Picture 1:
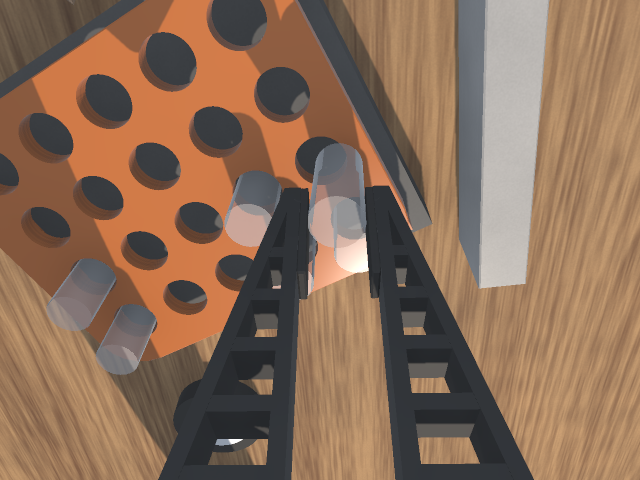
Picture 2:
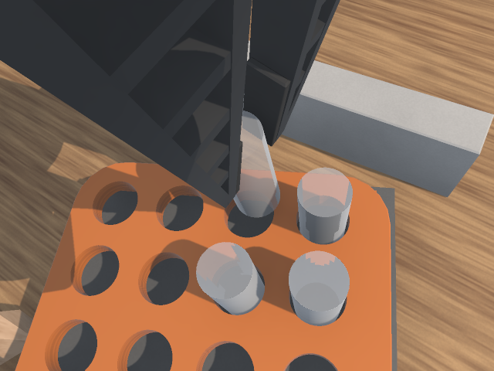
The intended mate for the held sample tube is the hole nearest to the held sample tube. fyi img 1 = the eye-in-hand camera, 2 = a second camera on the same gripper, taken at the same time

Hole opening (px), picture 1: (321, 161)
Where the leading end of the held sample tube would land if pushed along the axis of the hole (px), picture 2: (259, 200)
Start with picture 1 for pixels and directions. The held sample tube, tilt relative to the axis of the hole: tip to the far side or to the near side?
Far side
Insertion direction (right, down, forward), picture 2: [0.14, 0.43, 0.89]
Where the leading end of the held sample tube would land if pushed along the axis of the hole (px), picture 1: (338, 161)
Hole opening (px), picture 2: (248, 213)
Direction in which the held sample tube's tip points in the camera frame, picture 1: [0.05, -0.51, 0.86]
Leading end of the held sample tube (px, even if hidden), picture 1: (339, 164)
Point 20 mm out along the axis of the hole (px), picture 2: (239, 189)
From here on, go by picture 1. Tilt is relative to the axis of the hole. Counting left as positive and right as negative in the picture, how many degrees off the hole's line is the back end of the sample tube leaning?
2°
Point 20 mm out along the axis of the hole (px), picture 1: (320, 187)
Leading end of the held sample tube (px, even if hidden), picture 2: (258, 197)
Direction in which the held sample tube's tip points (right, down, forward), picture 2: [0.18, 0.42, 0.89]
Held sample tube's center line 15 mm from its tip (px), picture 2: (250, 178)
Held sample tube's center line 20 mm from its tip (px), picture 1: (338, 189)
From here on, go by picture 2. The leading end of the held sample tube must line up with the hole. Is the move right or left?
Left
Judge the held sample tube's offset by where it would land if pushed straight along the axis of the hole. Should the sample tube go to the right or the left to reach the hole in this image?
The left
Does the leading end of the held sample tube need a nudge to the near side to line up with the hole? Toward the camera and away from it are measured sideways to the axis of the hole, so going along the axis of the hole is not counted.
Yes
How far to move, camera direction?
3.6 mm toward the camera.
